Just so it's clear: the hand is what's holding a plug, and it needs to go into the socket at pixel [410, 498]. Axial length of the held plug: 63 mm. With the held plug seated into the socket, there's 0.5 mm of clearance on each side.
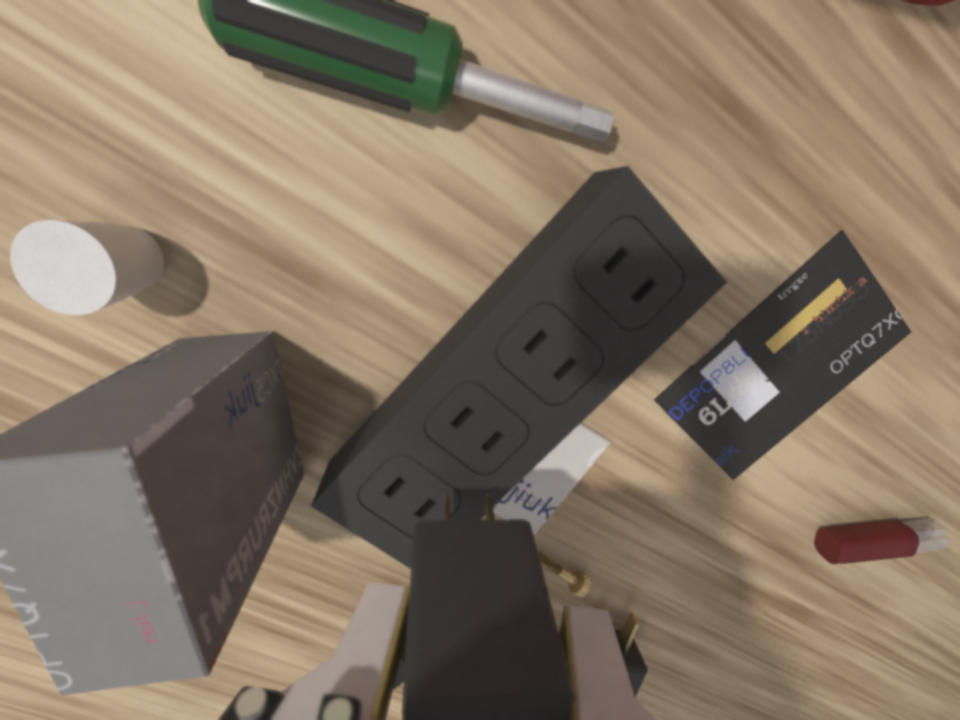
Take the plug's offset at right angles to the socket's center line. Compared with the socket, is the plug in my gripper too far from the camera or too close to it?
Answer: It's too close to the camera.
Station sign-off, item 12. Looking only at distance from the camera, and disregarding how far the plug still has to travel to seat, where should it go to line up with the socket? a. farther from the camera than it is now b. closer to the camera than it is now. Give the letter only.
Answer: a
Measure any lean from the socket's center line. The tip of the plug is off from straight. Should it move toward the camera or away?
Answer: away
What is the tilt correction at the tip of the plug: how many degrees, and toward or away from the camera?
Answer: 5° away from the camera
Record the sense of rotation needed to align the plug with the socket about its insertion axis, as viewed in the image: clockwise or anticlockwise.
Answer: clockwise
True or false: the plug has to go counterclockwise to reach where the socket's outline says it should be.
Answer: False.
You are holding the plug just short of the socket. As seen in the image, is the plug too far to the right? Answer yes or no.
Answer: Yes
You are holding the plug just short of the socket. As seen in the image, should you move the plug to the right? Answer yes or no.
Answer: No
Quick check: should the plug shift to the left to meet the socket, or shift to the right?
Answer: It should shift to the left.
